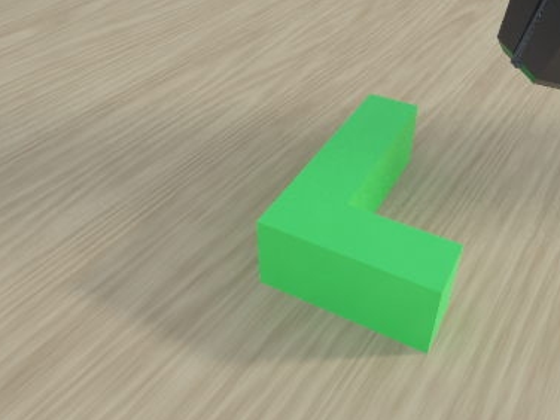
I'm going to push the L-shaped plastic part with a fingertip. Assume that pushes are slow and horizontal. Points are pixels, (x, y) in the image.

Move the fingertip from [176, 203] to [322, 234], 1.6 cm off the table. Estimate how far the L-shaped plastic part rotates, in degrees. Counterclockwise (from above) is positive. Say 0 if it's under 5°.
27
